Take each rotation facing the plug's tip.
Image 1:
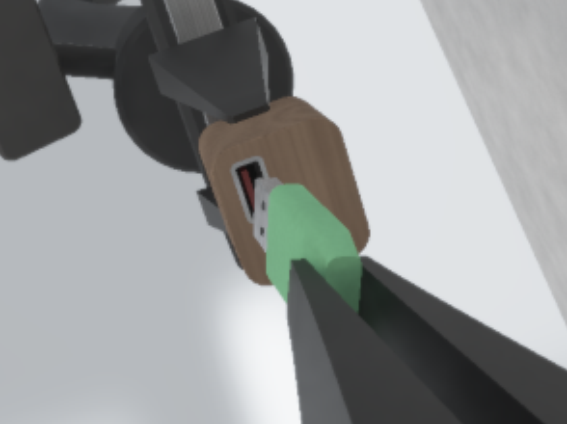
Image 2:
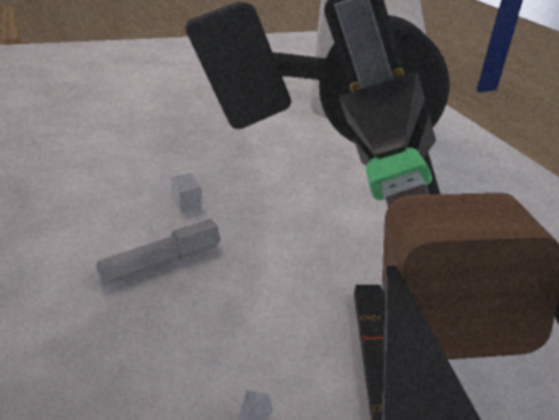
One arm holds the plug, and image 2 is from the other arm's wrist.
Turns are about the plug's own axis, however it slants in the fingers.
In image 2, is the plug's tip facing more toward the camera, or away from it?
Toward
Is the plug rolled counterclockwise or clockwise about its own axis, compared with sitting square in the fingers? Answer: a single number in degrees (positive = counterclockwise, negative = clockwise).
+0.2
